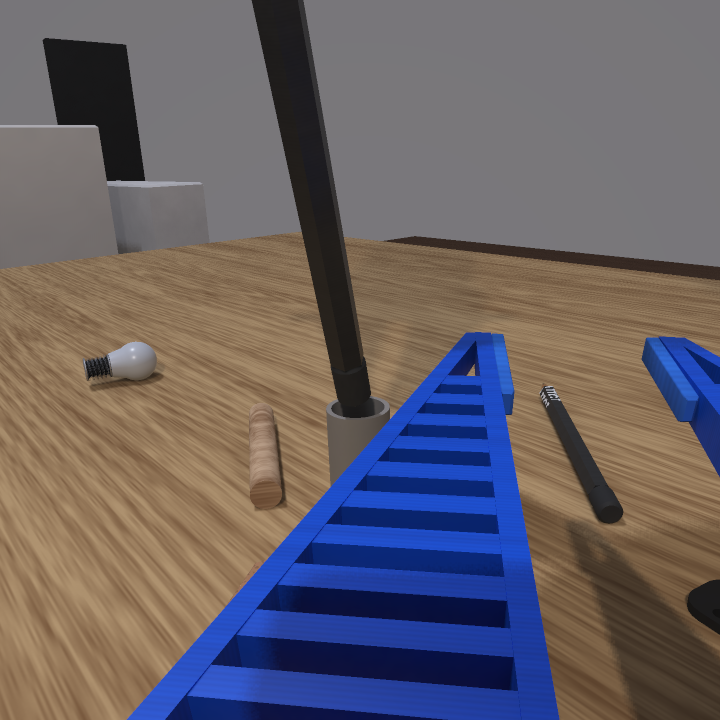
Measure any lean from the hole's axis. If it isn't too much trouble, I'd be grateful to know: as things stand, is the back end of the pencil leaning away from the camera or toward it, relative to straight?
Toward

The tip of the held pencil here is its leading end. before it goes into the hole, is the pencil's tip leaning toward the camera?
no

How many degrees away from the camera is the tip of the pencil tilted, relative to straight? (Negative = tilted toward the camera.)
21°

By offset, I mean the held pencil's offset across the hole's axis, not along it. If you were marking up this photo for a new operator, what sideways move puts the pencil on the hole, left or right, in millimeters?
Right, 0.8 mm

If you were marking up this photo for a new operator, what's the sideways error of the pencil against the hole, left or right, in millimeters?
Left, 0.8 mm

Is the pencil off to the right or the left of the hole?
It's off to the left.

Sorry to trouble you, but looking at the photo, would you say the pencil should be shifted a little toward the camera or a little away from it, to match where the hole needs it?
away

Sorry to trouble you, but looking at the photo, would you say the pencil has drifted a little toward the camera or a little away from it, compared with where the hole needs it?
toward

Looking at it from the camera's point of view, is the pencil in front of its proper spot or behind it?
front

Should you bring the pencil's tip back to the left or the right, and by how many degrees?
The left, 6°
